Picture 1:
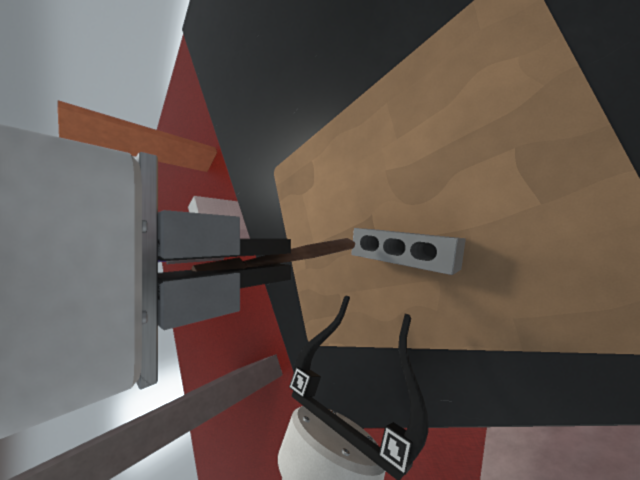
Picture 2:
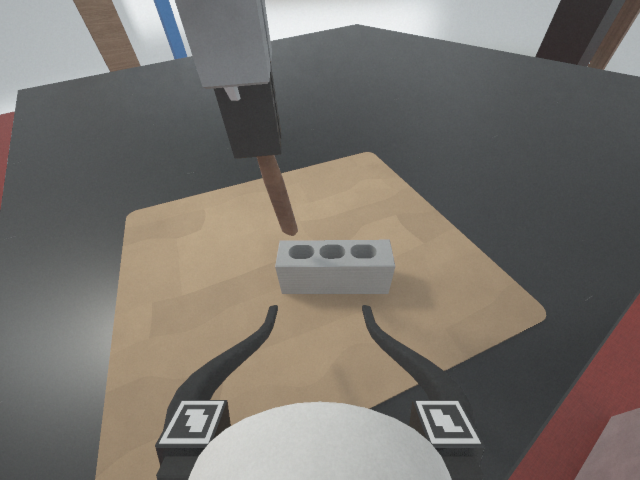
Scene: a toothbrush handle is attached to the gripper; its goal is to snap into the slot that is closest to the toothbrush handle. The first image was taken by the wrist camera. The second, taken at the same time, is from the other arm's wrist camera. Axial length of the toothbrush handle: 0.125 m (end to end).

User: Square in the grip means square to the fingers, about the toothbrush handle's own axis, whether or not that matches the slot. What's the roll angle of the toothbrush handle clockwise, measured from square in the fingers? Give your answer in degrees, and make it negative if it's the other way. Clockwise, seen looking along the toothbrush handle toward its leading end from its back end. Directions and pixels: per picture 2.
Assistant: 28

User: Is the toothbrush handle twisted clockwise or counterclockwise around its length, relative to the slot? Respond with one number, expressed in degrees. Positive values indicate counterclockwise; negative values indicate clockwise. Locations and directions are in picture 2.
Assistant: -21

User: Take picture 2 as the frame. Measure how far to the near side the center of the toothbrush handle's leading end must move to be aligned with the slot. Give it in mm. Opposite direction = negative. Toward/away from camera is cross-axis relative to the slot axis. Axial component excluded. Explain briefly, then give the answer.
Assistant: Picture 2: leading end at [290, 233], slot at [301, 251]
Picture 1: leading end at [352, 242], slot at [369, 243]
Let g be the gap along the axis, d the offset away from picture 2's camera, and s the offset to the right in picture 2
s ≈ -5.8 mm
In picture 2 it looks 14.3 mm out along the axis: 0.66 g + 0.75 d + 0.02 s = 14.3
In picture 1 it looks -1.1 mm across the axis (down is positive): -1.0 d - 0.01 s = -1.1
Solving: g = 20.5 mm, d = 1.2 mm
So: 1.2

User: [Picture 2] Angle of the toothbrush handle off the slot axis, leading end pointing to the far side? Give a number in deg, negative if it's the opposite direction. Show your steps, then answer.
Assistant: If it were straight, the toothbrush handle would be seen about 46° from end-on
It's seen about 40° from end-on
Its back end leans 46 - 40 = 6° to the near side, so its leading end points to the far side
So: 6

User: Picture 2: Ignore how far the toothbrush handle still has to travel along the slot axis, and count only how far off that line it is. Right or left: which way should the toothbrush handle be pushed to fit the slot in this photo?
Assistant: It should be pushed to the right.
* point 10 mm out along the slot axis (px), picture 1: [363, 243]
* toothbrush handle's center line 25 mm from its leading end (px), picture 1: [332, 246]
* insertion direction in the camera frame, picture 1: [0.66, -0.01, 0.75]
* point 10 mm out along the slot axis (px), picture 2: [300, 242]
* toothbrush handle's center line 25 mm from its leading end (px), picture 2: [283, 209]
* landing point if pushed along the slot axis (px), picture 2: [293, 251]
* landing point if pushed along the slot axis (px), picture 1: [363, 242]

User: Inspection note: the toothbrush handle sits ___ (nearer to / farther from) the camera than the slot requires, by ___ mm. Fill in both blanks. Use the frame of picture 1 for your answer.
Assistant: Farther from, 5.8 mm

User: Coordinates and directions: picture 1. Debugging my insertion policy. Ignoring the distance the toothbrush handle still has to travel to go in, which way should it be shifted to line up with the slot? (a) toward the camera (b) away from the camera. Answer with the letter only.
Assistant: a
